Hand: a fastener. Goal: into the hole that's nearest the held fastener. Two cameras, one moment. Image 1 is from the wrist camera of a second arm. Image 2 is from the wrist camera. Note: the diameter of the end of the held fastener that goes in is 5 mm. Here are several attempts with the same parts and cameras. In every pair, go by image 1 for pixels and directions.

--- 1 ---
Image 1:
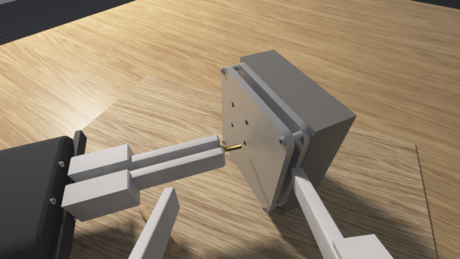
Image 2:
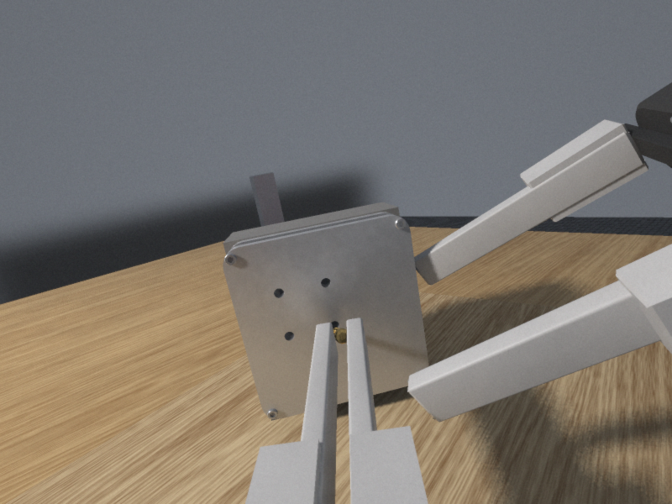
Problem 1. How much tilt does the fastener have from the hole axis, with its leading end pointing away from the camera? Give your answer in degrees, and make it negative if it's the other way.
18.1

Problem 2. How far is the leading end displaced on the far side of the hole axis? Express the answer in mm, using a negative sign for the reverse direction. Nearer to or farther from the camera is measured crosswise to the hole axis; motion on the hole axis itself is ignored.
1.4

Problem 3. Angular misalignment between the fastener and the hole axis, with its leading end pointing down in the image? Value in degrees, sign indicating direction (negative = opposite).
7.6

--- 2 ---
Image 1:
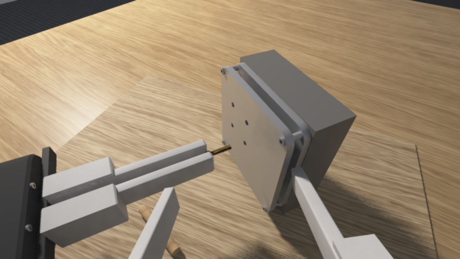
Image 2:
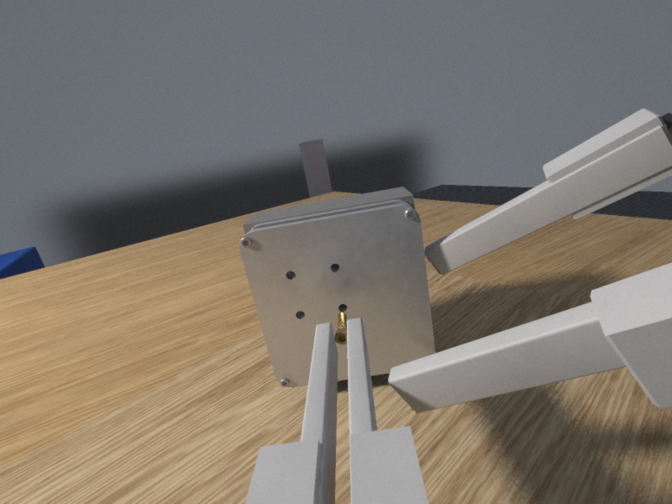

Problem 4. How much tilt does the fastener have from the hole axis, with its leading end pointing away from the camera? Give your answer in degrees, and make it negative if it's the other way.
0.0

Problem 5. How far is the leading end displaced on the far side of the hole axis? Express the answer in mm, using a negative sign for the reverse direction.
-2.3

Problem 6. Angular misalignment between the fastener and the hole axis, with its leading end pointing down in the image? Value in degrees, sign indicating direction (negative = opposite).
0.0

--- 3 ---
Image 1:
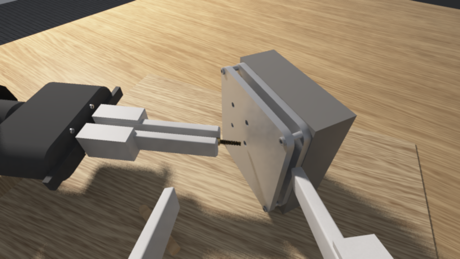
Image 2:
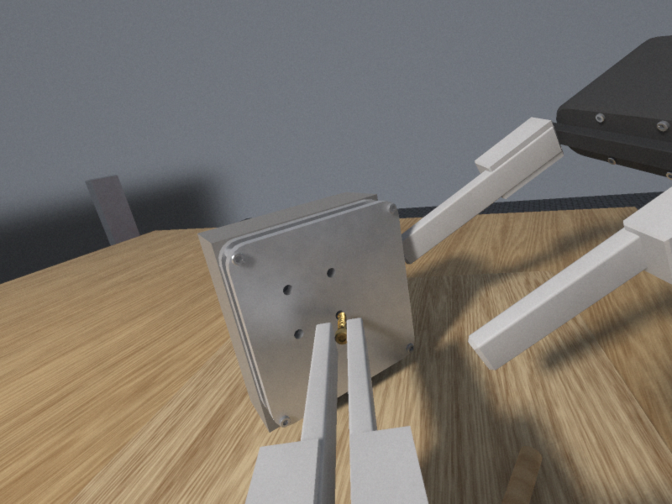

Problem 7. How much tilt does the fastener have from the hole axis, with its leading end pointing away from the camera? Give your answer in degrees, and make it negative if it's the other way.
-20.6

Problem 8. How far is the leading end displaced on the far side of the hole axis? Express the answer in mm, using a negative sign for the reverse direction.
-0.5

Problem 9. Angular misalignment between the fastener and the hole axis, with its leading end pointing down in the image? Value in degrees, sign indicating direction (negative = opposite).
25.6

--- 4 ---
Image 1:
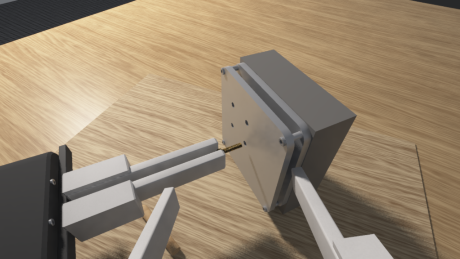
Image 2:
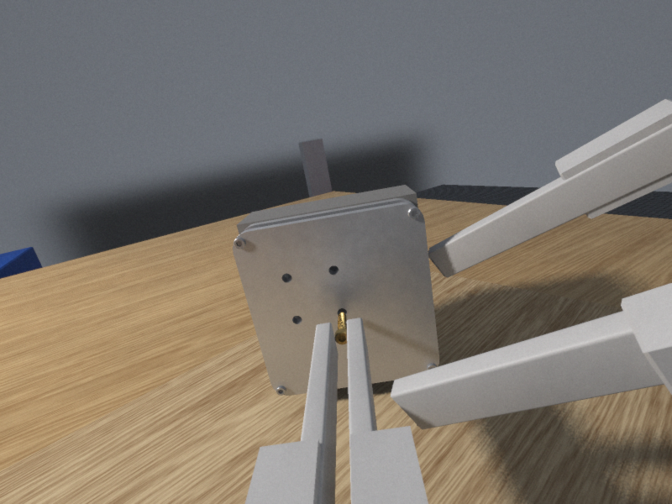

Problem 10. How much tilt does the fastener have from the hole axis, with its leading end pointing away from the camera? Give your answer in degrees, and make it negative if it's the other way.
0.0

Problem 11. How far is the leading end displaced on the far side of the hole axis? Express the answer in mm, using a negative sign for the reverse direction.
0.0

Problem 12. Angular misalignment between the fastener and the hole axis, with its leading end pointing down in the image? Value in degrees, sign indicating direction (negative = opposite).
0.0

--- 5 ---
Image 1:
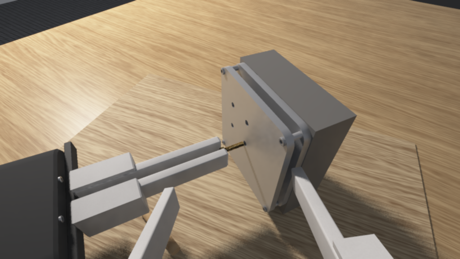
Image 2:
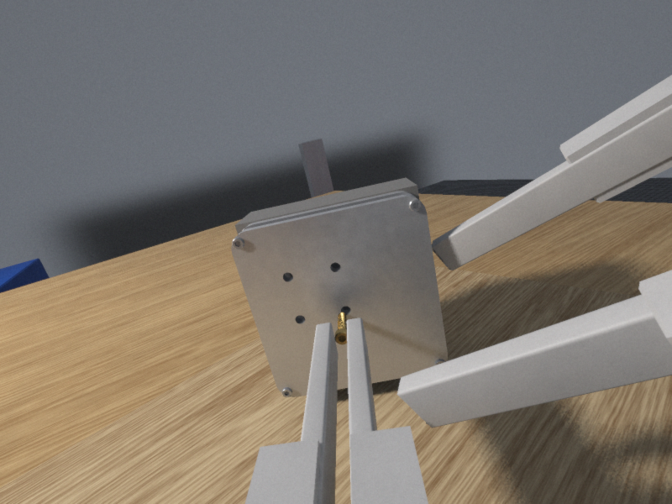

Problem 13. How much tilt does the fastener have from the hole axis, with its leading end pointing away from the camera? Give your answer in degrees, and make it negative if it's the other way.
0.0

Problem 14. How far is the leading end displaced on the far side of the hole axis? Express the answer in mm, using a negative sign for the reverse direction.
4.1

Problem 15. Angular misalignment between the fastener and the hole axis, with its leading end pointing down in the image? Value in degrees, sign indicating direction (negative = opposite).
0.0

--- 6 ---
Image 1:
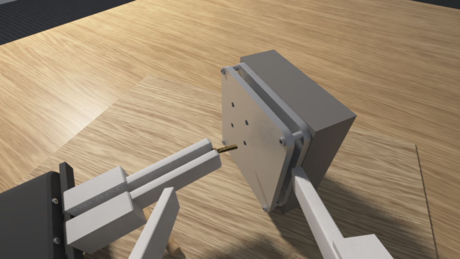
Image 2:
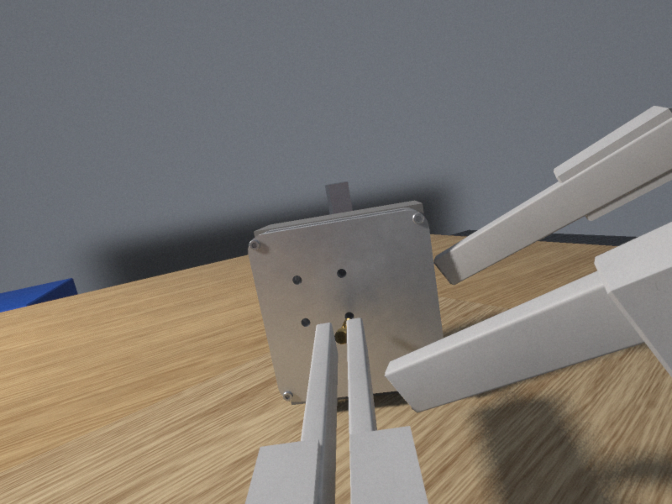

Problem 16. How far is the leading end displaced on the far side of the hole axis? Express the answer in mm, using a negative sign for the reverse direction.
0.1

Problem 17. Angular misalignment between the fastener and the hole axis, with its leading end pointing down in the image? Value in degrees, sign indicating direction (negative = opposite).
5.9
